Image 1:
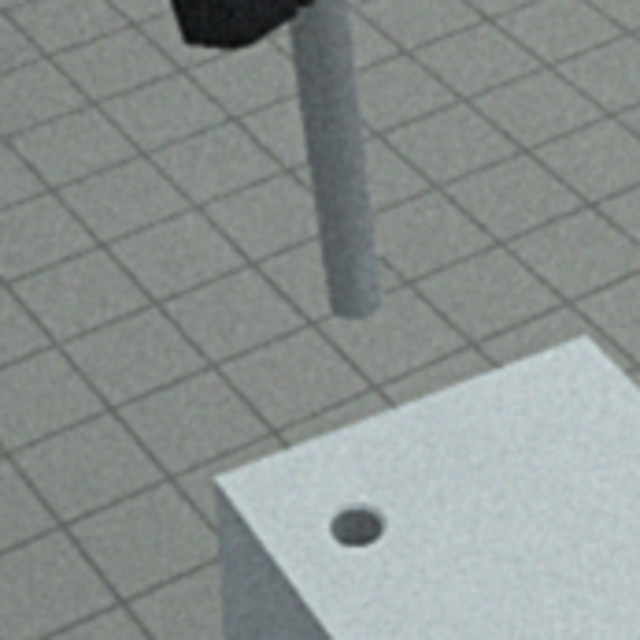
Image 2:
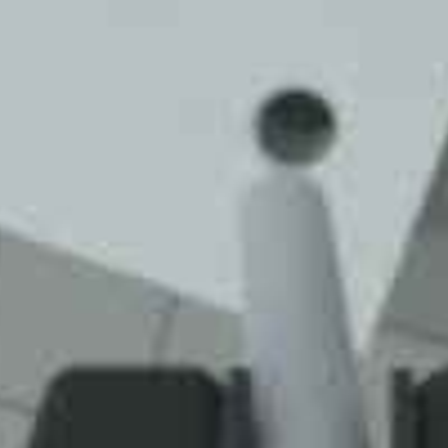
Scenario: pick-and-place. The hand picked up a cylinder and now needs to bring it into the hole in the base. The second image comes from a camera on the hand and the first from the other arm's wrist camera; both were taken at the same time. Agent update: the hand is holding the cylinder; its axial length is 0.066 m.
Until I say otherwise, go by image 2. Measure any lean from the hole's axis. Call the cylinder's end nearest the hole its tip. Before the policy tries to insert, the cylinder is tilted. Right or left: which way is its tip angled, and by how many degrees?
Left, 4 degrees

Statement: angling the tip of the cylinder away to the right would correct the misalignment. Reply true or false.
true

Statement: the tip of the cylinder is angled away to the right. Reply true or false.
false

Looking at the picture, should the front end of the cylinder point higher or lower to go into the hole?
lower

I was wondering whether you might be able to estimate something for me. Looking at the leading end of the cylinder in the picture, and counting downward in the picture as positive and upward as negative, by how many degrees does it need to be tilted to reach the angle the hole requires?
+5°
